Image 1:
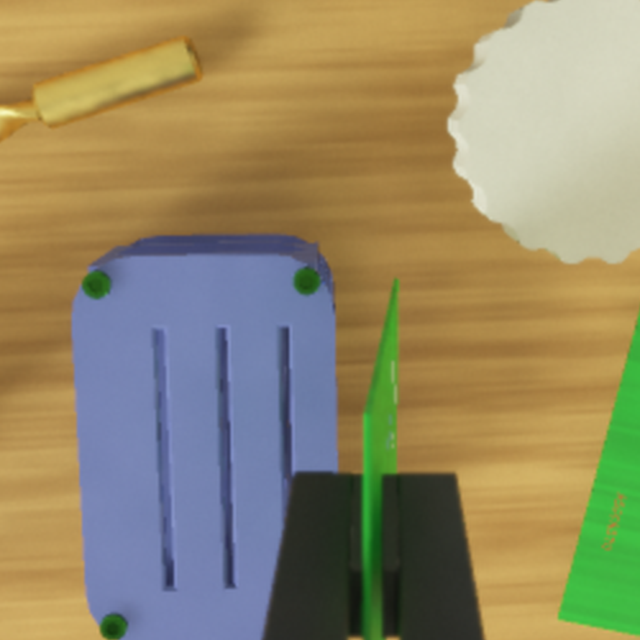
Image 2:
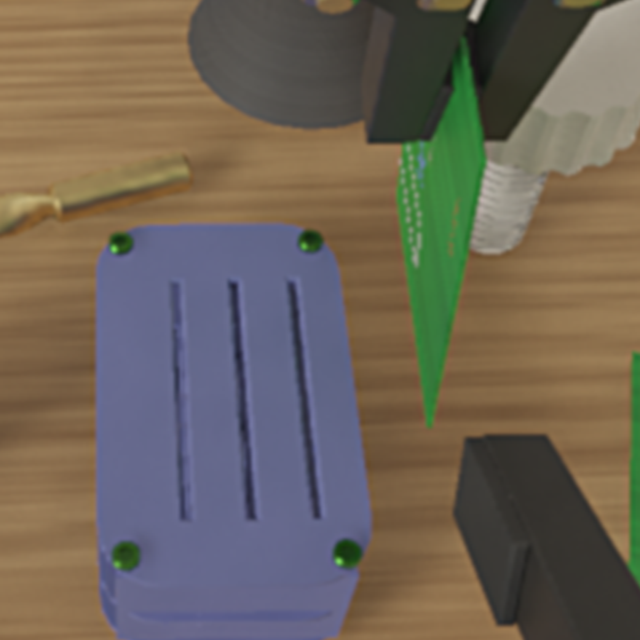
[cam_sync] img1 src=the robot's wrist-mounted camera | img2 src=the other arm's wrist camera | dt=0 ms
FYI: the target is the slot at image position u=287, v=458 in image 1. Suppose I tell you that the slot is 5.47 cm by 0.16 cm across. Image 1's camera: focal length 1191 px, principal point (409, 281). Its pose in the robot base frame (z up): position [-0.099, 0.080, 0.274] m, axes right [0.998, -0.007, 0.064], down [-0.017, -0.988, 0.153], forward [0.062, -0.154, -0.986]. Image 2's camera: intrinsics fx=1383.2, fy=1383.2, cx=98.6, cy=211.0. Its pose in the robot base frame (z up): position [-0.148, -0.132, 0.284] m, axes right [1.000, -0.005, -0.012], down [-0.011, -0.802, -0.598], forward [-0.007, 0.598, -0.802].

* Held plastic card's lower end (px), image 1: (395, 414)
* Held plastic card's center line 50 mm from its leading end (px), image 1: (381, 511)
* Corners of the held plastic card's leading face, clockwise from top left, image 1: (394, 285), (398, 285), (395, 537), (391, 537)
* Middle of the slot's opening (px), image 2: (304, 391)
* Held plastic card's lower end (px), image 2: (412, 306)
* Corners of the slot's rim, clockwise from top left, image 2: (289, 282), (296, 282), (321, 513), (313, 513)
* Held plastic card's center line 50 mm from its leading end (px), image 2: (436, 158)
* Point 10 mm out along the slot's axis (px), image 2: (310, 366)
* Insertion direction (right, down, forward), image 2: [0.01, 0.60, 0.80]
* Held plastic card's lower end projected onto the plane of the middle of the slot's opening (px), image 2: (402, 338)
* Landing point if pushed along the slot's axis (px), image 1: (391, 398)
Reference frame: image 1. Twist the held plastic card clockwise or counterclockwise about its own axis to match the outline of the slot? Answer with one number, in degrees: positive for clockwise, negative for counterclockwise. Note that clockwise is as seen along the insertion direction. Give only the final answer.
-1
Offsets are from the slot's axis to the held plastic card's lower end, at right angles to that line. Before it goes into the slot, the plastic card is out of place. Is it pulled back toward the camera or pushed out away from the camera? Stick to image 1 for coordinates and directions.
Pulled back
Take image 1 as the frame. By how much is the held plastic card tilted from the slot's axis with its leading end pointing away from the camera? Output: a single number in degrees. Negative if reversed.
-2
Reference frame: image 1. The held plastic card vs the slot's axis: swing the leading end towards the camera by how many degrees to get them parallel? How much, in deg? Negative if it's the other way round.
-2
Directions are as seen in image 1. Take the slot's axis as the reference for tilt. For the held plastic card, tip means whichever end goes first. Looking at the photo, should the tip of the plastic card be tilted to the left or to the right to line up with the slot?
To the left.
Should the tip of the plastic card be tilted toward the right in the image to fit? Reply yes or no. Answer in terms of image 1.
no
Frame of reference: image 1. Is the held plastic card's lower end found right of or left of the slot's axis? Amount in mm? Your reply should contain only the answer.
Right, 21.6 mm
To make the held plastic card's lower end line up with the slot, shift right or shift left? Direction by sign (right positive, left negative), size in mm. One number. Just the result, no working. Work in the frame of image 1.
-21.6
